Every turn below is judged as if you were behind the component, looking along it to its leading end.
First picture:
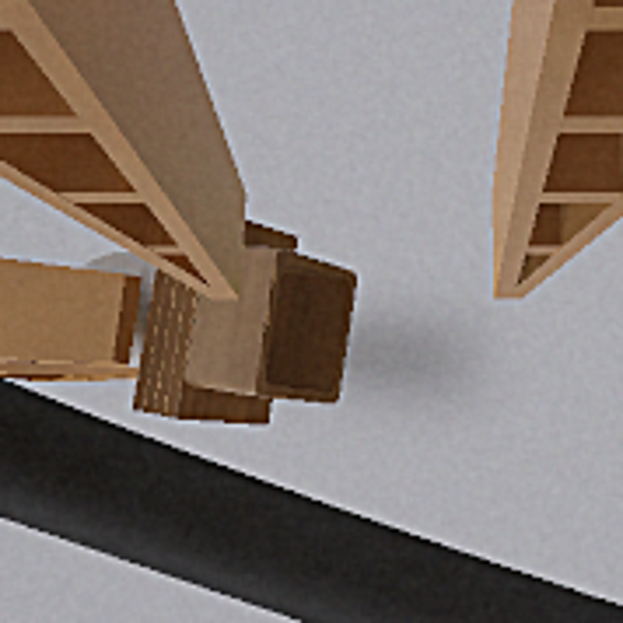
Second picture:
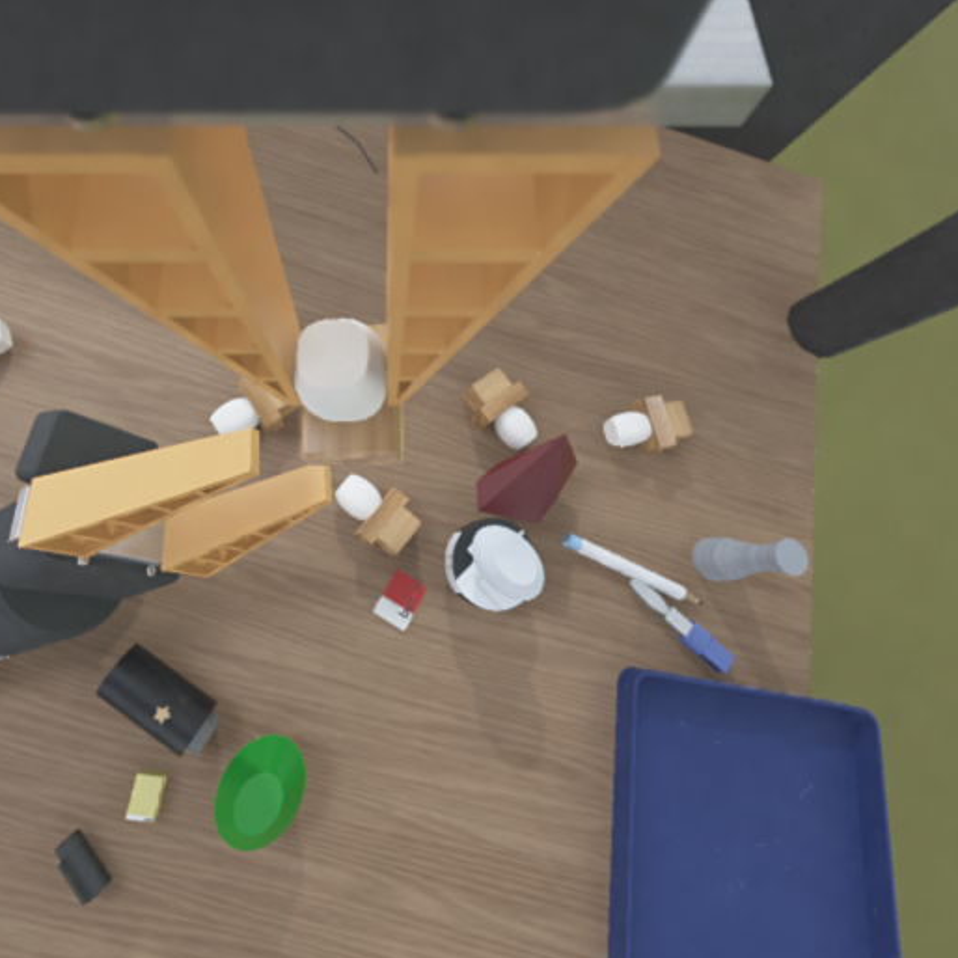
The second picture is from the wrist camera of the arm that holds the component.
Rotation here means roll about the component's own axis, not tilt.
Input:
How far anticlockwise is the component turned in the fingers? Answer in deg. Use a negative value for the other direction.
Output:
0
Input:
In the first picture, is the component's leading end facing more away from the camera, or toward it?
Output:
toward
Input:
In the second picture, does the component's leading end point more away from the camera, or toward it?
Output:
away
